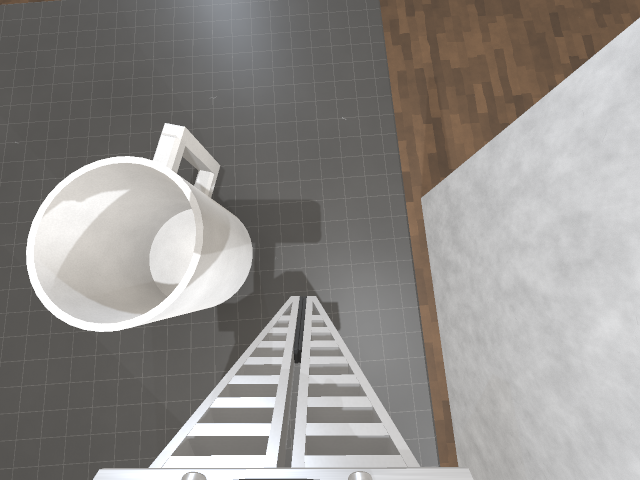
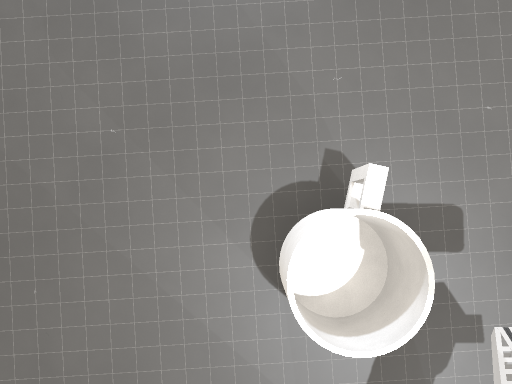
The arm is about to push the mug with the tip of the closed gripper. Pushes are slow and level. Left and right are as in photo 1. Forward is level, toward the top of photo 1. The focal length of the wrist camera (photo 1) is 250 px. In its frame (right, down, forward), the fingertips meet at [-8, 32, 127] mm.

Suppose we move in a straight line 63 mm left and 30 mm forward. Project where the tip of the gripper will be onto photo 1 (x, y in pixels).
[185, 244]

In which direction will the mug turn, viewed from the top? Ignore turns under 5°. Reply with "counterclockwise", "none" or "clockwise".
none
